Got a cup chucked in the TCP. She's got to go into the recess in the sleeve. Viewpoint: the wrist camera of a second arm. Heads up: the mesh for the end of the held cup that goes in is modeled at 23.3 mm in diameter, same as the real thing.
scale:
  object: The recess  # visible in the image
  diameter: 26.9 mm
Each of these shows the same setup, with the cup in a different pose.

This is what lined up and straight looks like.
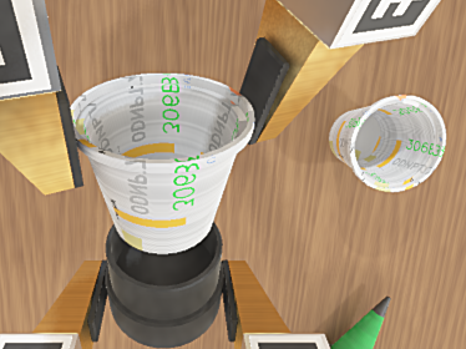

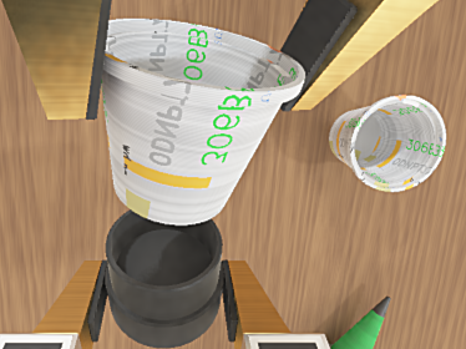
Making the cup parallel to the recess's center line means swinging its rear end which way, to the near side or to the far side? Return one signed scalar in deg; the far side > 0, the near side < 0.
-3
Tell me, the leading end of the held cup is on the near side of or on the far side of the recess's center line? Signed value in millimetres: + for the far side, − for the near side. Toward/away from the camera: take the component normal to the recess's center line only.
-4.1
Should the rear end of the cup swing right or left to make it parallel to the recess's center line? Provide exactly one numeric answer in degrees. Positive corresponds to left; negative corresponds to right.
9

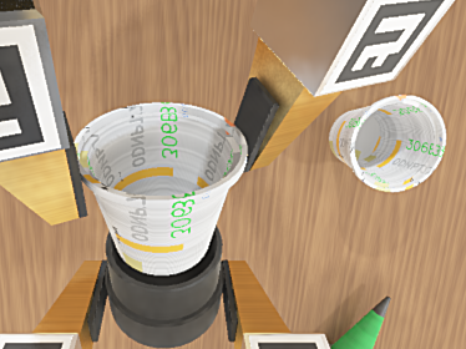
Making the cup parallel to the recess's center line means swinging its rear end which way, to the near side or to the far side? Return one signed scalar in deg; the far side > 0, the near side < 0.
0
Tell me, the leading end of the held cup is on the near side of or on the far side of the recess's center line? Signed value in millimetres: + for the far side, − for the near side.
-0.2
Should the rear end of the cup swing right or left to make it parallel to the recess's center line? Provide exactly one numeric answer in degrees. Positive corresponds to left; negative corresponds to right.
0
